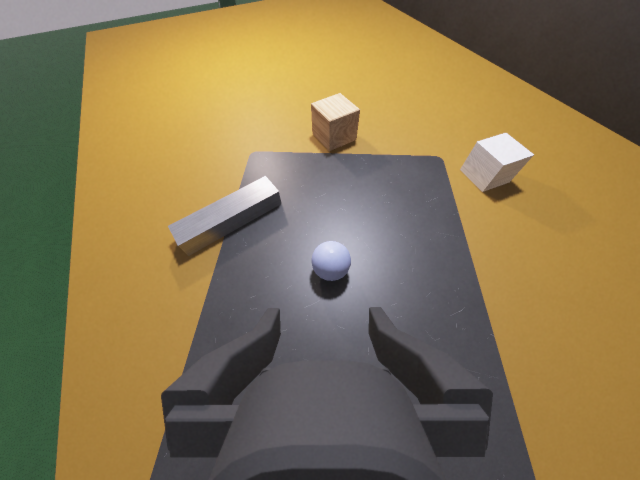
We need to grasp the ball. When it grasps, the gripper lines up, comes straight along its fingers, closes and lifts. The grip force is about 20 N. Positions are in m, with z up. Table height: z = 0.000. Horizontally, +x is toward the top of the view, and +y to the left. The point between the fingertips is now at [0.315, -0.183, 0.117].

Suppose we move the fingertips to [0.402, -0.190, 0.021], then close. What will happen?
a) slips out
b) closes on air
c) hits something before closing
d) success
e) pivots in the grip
d

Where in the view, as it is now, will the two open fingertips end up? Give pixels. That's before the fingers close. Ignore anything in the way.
[306, 262] and [354, 261]

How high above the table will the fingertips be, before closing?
0.021 m

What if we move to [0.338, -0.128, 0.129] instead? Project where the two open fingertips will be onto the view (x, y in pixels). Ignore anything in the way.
[193, 279] and [279, 278]

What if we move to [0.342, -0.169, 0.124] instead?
[261, 276] and [345, 275]

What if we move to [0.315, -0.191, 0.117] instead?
[294, 321] and [382, 321]

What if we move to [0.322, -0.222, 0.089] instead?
[342, 320] and [417, 320]
